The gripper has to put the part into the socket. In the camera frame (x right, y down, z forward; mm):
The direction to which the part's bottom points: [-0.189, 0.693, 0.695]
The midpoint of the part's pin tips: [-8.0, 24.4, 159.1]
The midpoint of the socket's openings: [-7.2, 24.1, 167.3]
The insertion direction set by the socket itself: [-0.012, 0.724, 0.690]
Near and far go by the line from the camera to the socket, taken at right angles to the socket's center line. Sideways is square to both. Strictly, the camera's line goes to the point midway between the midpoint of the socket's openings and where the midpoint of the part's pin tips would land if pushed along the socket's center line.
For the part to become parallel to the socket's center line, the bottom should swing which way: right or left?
Right
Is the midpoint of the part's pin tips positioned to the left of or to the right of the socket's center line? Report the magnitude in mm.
1.2 mm left
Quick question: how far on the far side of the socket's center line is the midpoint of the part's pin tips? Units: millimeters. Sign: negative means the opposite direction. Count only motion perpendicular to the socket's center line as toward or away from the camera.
-6.1
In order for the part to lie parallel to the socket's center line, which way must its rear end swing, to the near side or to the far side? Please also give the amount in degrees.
2 deg to the far side
